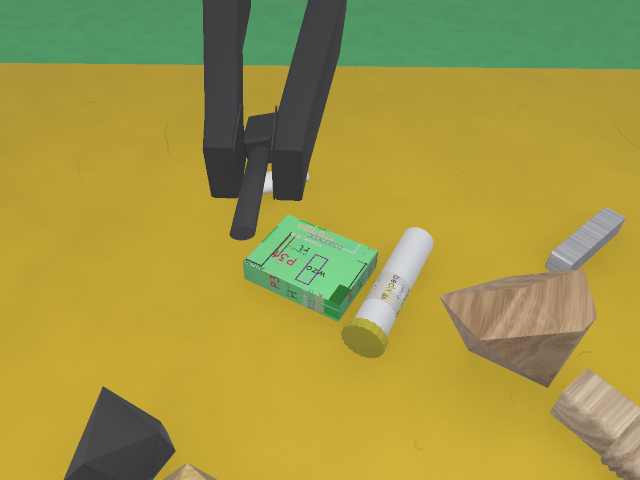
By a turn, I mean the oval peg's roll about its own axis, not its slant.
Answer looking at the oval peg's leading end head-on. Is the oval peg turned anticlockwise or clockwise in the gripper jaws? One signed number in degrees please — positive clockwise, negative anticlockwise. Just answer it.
-12

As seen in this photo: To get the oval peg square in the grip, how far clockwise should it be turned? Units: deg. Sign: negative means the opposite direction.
+12

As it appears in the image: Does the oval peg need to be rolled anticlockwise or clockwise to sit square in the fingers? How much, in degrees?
Clockwise, 12°

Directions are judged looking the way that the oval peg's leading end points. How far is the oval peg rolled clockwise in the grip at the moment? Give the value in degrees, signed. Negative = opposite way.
+12
